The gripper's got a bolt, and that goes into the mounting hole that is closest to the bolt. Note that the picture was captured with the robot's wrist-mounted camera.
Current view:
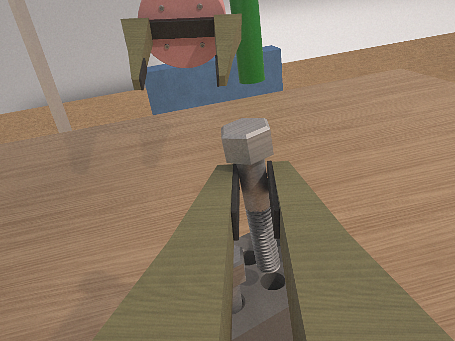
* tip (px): (268, 265)
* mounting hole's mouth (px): (272, 279)
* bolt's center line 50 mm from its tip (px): (249, 157)
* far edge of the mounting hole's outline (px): (271, 270)
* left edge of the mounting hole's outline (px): (260, 280)
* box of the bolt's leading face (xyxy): [257, 257, 280, 274]
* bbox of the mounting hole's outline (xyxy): [260, 270, 285, 288]
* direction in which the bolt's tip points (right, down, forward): [0.19, 0.84, 0.50]
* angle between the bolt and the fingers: 89 deg
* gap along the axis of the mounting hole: 10.8 mm
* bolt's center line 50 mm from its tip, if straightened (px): (258, 155)
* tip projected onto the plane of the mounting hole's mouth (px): (270, 284)
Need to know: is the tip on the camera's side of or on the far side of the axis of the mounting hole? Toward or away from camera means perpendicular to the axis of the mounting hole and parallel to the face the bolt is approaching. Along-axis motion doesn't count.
camera's side
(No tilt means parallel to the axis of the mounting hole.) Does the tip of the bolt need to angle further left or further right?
Further left
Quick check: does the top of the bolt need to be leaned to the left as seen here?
No.
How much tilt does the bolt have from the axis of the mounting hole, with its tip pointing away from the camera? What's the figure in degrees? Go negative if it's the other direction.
1
